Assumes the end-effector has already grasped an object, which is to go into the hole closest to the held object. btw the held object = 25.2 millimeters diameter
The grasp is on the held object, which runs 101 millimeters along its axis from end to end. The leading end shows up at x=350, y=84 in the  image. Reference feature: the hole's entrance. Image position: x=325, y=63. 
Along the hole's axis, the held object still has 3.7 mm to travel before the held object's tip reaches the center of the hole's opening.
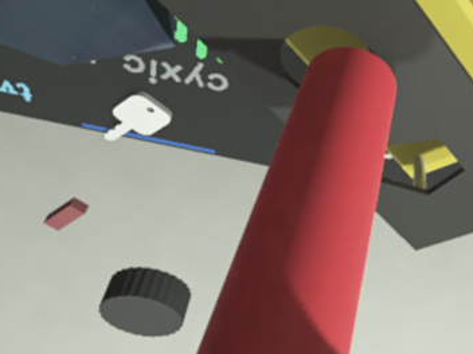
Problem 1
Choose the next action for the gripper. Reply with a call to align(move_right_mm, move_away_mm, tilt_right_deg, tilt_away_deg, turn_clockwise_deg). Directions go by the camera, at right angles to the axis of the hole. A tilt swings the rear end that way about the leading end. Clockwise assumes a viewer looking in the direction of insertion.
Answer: align(-7.5, -3.1, 6, 3, 0)
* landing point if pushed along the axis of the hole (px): x=351, y=75
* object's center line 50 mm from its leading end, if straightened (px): x=332, y=249
